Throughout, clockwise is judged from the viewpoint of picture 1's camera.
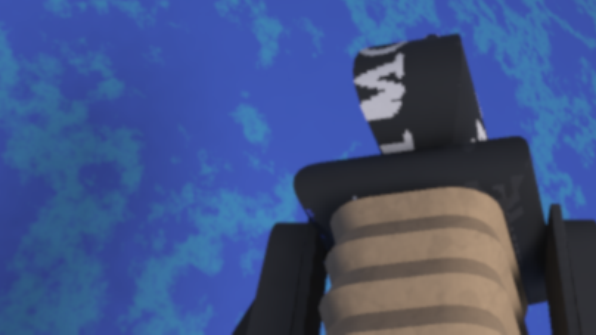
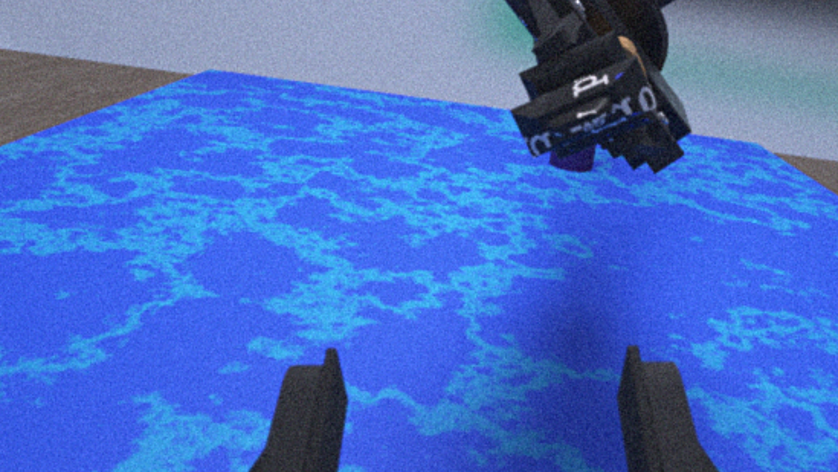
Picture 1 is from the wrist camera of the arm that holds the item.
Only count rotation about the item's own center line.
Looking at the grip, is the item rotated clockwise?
No
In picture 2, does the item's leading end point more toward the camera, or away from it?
Toward
